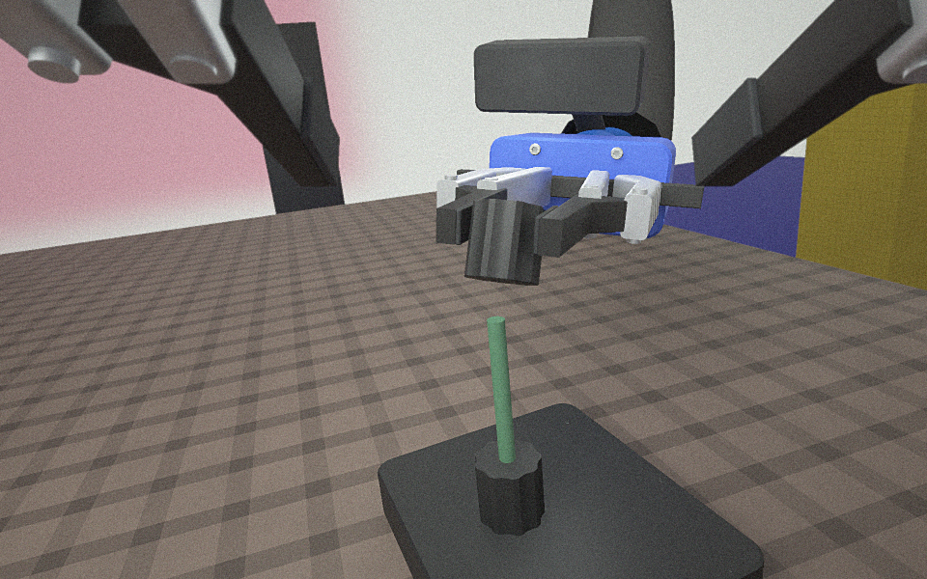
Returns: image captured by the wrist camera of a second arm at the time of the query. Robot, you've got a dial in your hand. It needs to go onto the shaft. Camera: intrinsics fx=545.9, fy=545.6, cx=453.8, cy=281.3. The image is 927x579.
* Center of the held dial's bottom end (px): x=500, y=281
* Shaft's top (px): x=495, y=319
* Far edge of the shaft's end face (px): x=495, y=316
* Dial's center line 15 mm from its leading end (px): x=506, y=228
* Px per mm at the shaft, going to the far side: 1.3
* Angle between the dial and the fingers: 69°
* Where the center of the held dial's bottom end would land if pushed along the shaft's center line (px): x=503, y=320
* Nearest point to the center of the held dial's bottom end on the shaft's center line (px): x=492, y=280
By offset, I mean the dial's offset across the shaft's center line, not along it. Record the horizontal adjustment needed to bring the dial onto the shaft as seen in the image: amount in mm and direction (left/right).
2 mm left
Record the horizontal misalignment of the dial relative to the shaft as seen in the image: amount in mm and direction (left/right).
2 mm right
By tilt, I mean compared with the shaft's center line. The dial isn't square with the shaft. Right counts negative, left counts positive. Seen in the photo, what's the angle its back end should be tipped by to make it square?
11°
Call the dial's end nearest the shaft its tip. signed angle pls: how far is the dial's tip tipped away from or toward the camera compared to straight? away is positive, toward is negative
-21°
